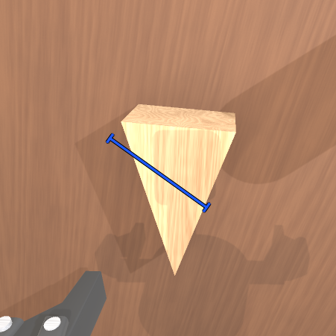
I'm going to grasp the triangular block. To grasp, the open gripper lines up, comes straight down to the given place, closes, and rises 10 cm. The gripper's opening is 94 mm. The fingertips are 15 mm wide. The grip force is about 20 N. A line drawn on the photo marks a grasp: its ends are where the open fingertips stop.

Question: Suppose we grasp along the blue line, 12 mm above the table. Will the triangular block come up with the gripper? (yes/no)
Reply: yes
